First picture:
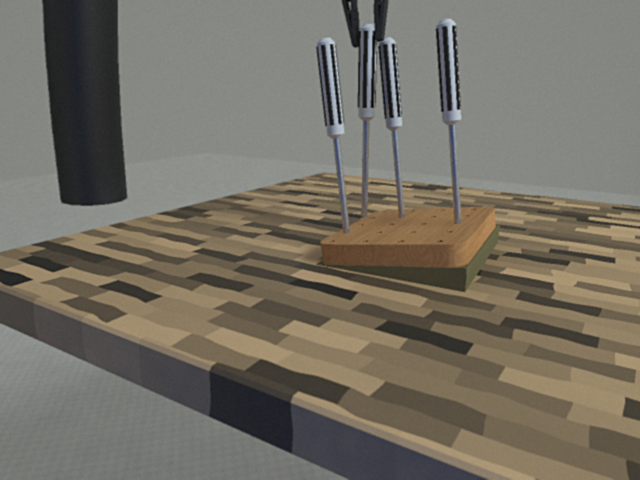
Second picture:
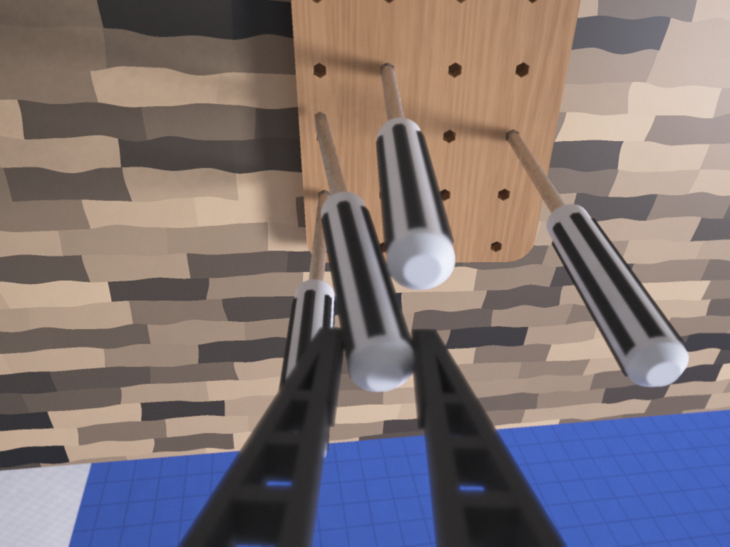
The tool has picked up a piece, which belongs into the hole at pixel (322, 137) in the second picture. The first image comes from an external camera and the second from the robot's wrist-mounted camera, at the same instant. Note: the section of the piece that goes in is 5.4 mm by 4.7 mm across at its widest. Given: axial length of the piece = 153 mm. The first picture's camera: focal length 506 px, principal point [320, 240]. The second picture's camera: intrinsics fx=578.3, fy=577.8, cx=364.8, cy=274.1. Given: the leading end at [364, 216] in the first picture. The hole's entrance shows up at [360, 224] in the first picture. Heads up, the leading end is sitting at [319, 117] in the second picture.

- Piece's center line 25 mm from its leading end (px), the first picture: [364, 187]
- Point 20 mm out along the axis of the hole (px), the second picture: [319, 154]
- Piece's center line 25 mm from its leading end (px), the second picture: [325, 139]
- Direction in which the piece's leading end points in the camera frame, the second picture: [-0.15, -0.55, 0.82]
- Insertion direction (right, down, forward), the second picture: [-0.01, -0.56, 0.83]
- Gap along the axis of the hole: 5.0 mm
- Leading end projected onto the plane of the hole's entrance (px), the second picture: [320, 113]
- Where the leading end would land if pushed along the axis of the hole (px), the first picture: [364, 222]

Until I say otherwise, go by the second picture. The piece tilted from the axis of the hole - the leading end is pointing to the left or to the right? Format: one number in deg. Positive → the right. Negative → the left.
-7.5

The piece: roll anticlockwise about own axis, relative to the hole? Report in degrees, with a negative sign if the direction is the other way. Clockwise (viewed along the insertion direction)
0.0

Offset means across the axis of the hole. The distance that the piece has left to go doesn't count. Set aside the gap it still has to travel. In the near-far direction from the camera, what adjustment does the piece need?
Move it farther from the camera.
